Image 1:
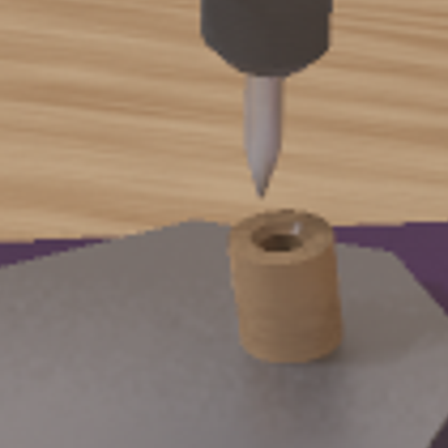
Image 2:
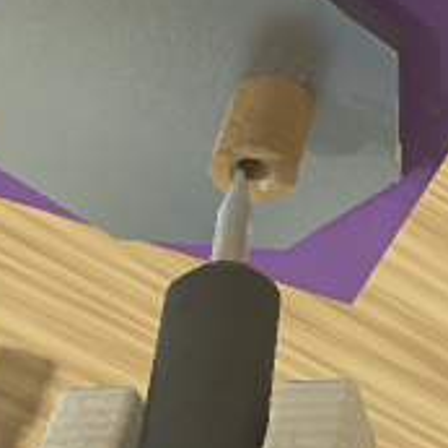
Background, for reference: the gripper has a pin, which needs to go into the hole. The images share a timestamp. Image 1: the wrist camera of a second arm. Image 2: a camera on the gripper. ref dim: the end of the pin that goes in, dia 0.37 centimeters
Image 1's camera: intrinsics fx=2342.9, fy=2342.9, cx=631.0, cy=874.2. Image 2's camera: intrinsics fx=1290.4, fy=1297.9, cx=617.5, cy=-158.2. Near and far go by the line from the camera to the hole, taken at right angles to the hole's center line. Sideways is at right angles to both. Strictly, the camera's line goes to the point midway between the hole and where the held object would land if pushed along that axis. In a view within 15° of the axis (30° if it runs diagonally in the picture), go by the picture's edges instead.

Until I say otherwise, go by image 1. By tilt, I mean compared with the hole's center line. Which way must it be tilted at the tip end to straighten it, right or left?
right
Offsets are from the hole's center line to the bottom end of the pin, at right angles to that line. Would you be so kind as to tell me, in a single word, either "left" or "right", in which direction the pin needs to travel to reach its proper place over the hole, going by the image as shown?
right
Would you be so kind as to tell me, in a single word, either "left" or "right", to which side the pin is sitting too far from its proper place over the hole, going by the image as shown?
left
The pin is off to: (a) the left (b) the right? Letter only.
a
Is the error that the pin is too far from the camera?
Yes
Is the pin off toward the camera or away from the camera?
away from the camera
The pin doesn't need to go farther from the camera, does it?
No, it doesn't.
